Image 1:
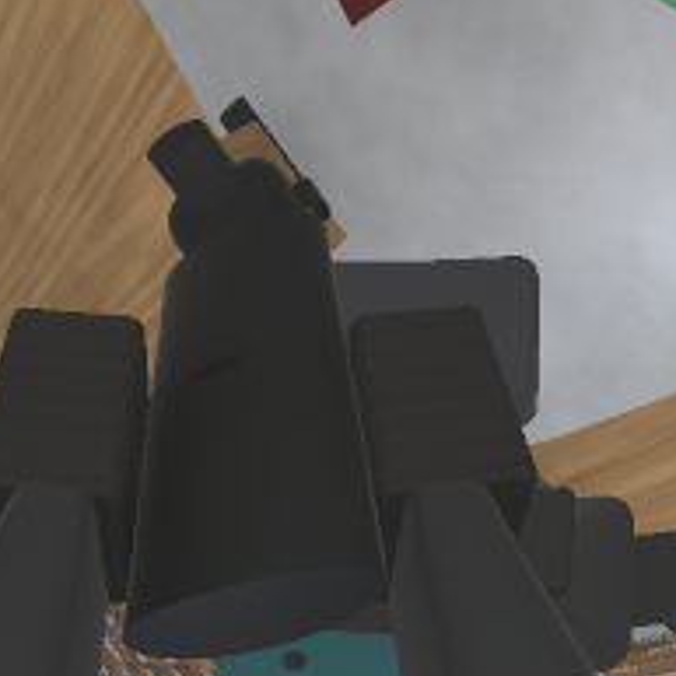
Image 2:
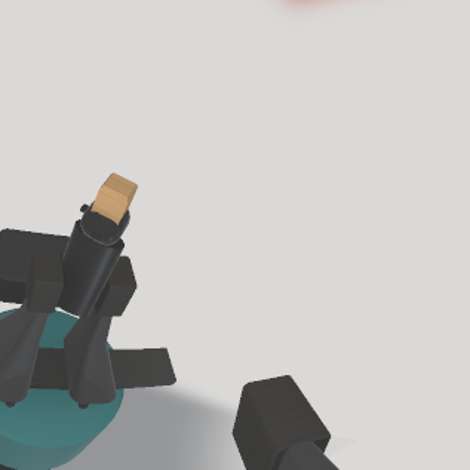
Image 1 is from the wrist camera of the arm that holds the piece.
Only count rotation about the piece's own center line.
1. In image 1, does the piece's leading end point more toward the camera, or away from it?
away
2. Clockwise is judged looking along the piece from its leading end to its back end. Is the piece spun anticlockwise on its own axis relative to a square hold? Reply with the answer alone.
no
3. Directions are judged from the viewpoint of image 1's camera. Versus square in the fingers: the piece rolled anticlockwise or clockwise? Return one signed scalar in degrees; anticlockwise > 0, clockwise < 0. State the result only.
+32
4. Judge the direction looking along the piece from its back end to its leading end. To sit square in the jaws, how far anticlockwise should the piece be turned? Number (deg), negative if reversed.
-32
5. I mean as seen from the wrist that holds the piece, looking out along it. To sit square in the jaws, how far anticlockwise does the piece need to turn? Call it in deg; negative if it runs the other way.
-32
